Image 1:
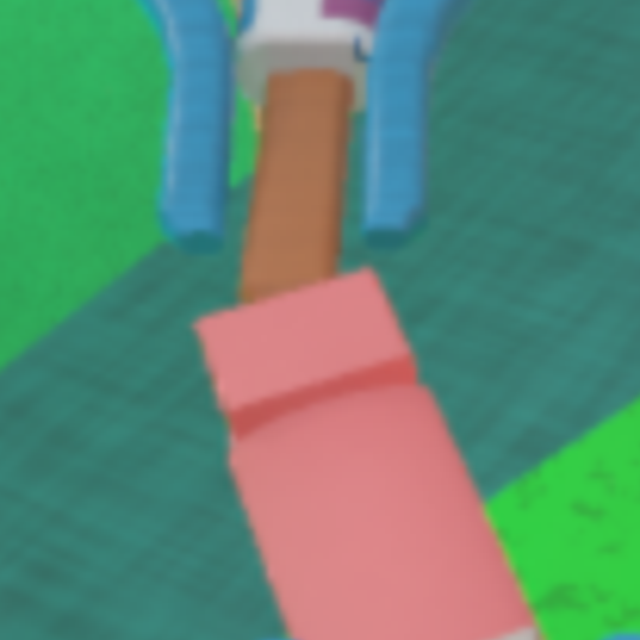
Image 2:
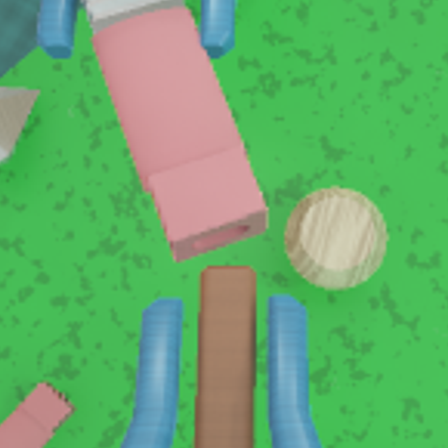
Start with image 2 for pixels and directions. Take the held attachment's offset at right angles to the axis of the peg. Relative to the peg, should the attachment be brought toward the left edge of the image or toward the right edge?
It should be brought toward the right edge.

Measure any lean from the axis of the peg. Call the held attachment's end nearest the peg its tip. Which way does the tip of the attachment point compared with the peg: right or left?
Right

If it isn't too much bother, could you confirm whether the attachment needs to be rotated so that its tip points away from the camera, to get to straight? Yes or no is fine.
No

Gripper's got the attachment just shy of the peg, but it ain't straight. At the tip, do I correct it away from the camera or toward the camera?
Toward
